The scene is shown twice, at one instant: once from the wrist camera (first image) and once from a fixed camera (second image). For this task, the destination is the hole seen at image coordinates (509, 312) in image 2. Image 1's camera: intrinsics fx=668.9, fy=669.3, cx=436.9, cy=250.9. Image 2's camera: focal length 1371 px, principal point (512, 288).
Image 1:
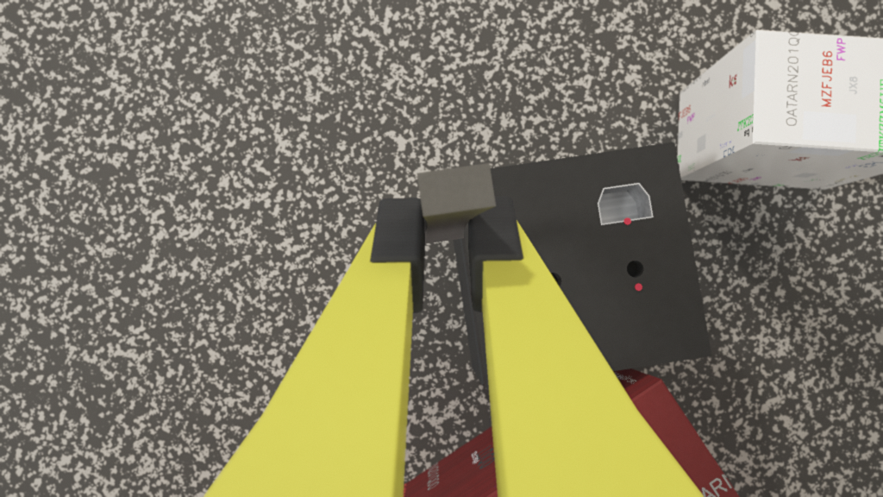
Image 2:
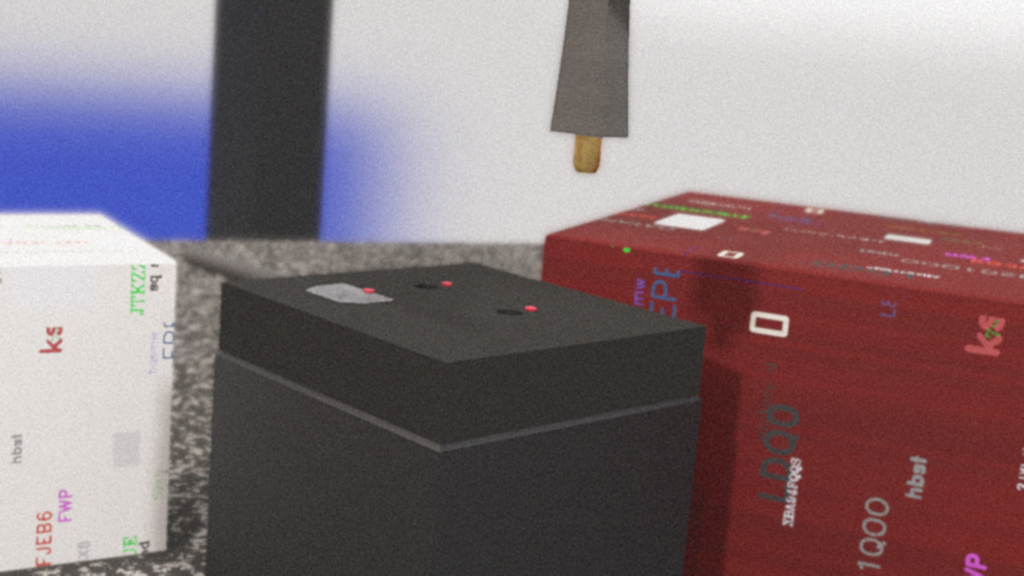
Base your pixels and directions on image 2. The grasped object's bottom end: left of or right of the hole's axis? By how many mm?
Right, 10.4 mm

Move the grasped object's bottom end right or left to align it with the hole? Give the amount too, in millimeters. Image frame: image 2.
Left, 10.4 mm

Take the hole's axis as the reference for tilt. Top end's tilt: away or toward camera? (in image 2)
away

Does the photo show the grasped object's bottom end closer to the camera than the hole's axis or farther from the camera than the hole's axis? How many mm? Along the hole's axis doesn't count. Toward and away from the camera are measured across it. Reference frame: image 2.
Closer, 33.3 mm

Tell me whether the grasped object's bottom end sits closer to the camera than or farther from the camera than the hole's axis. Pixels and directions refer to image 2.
Closer

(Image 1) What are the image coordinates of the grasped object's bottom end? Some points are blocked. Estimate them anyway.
(438, 230)

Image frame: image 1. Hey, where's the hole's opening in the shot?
(553, 281)

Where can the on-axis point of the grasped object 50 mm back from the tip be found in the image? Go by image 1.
(450, 202)

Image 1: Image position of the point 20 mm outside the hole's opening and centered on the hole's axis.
(567, 279)

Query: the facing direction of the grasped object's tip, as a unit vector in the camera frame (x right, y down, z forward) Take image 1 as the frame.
[-0.04, 0.06, 1.00]

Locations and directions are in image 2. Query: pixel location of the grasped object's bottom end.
(585, 172)

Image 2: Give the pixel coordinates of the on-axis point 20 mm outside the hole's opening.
(519, 202)

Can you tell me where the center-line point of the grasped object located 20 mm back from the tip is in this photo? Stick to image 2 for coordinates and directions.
(596, 39)

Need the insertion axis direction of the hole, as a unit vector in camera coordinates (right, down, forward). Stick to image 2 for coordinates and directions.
[-0.08, 0.98, 0.19]

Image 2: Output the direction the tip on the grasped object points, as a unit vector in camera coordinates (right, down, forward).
[-0.07, 0.98, 0.16]

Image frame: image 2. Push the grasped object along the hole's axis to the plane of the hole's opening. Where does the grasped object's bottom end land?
(568, 362)

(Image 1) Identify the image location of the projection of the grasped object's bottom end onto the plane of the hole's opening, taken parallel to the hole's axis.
(436, 240)

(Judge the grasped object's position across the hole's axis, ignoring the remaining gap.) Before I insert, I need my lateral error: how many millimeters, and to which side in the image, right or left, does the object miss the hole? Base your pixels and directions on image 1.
33.0 mm, left
